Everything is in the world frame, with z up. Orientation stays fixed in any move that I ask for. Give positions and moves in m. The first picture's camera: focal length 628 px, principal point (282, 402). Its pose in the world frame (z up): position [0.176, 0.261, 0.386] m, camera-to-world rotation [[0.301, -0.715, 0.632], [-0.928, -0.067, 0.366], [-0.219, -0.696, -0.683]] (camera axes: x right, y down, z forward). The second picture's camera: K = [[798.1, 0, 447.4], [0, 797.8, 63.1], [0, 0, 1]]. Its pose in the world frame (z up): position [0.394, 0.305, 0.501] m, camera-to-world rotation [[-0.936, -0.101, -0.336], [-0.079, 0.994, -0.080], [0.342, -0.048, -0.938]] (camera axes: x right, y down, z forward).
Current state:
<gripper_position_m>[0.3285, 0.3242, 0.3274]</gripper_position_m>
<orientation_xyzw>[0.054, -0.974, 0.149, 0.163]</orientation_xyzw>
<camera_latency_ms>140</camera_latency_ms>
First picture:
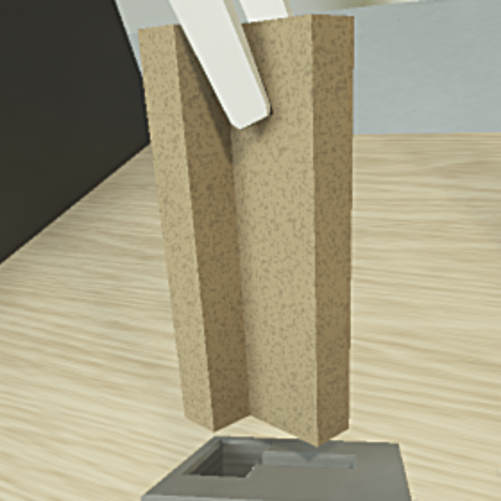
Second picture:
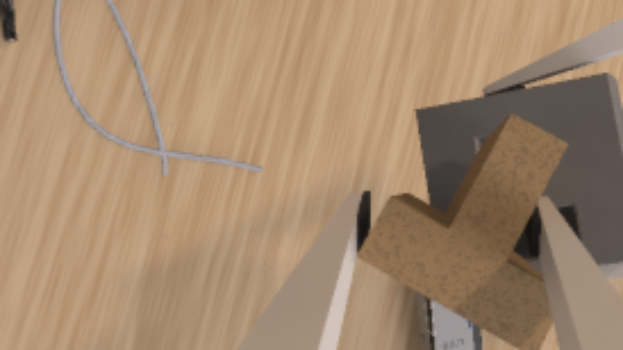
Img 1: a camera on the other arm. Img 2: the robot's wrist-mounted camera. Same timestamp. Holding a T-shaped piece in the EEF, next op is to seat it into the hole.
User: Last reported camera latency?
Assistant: 140 ms
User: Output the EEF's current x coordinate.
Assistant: 0.3285
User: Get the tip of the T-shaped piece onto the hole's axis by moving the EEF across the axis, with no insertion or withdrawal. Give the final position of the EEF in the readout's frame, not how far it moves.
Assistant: [0.3213, 0.3213, 0.3330]
